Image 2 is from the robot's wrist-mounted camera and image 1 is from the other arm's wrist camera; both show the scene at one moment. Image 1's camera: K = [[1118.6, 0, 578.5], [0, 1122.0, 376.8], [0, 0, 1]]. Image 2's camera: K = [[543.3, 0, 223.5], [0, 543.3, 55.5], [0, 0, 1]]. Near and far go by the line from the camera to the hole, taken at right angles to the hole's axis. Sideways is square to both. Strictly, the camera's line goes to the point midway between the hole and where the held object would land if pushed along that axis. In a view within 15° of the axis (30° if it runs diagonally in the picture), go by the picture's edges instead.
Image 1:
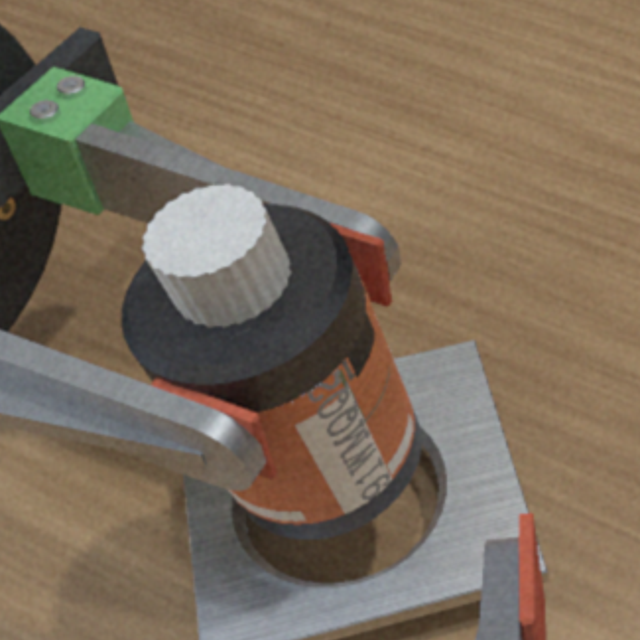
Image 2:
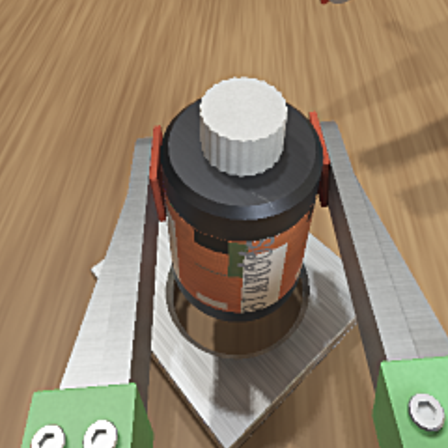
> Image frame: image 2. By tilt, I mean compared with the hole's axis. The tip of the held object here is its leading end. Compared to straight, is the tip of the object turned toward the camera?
No
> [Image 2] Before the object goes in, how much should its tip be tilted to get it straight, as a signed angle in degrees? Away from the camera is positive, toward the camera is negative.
-5°
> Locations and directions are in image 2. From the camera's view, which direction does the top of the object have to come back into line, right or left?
Left
